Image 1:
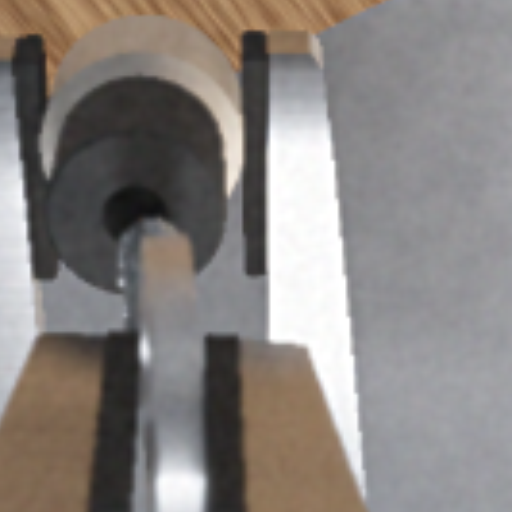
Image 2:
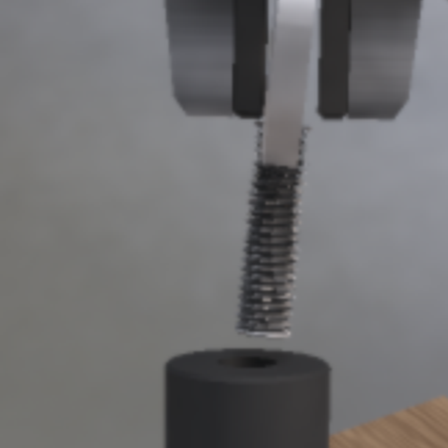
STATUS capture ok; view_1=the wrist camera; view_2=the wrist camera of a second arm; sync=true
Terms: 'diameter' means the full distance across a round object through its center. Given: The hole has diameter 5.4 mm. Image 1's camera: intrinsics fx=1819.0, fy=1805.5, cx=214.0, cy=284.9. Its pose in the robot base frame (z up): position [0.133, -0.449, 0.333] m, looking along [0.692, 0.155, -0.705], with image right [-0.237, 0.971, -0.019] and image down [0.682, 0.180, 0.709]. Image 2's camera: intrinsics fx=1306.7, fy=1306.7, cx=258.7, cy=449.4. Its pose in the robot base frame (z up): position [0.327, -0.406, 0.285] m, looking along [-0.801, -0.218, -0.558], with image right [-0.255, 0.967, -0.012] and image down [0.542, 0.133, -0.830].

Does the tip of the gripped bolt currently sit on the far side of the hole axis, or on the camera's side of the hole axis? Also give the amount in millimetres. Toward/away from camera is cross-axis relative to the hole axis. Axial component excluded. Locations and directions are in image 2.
Camera's side, 1 mm
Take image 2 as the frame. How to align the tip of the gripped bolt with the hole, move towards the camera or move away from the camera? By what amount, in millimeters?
Away, 1 mm
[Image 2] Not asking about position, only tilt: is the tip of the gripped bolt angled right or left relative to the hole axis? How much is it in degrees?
Left, 5 deg
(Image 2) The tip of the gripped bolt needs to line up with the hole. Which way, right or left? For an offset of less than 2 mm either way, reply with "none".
none
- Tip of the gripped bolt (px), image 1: (150, 246)
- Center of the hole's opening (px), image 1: (135, 216)
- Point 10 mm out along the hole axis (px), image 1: (129, 268)
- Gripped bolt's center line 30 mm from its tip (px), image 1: (173, 435)
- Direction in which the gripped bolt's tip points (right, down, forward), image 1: [-0.08, -0.43, 0.90]
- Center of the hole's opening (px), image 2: (247, 362)
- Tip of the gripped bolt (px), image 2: (262, 333)
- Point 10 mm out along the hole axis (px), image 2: (248, 247)
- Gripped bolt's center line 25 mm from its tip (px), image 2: (291, 30)
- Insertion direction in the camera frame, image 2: [-0.01, 0.97, 0.25]
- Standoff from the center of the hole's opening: 3 mm
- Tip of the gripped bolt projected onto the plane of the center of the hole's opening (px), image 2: (261, 365)
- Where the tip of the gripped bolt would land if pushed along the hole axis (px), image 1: (151, 231)
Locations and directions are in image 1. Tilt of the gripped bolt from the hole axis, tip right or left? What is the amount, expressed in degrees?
Left, 5 deg
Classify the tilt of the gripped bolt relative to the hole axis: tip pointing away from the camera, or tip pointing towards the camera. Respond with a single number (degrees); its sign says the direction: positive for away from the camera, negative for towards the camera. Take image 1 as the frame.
+1
